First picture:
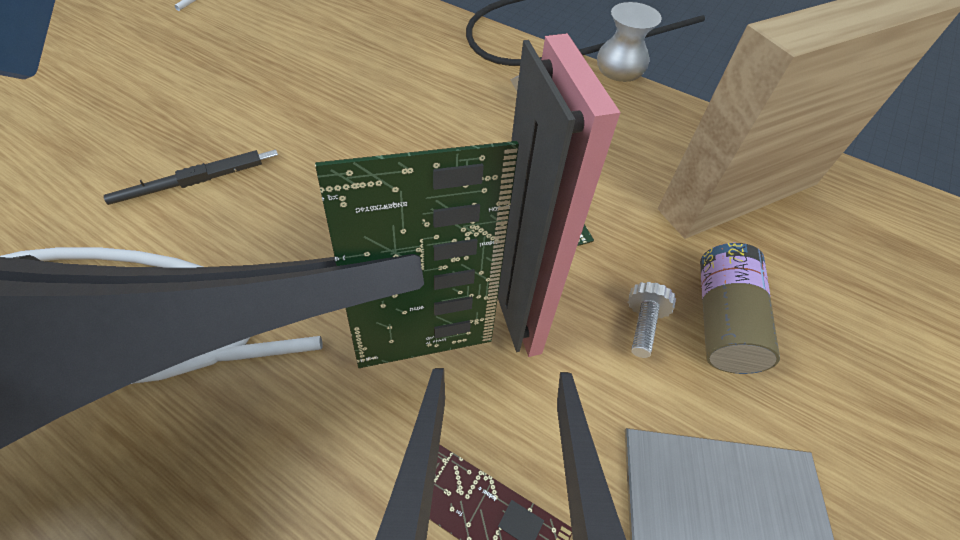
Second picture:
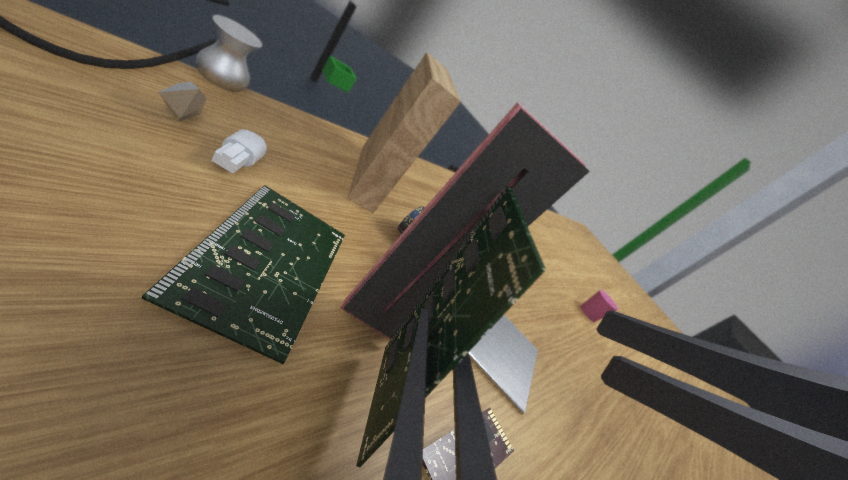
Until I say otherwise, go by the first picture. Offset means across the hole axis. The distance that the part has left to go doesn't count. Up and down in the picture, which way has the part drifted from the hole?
Down
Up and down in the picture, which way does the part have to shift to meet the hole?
Up
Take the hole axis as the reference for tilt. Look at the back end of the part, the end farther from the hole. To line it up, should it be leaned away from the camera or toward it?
Away
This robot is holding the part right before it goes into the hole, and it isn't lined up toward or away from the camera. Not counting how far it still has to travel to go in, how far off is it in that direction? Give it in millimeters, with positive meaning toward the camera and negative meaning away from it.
-3 mm
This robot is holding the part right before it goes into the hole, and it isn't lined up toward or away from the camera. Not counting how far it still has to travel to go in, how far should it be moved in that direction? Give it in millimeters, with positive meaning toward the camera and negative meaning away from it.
+3 mm
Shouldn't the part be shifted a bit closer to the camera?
Yes
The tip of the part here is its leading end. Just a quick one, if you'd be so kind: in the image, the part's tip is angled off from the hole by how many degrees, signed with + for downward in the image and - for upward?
+2°
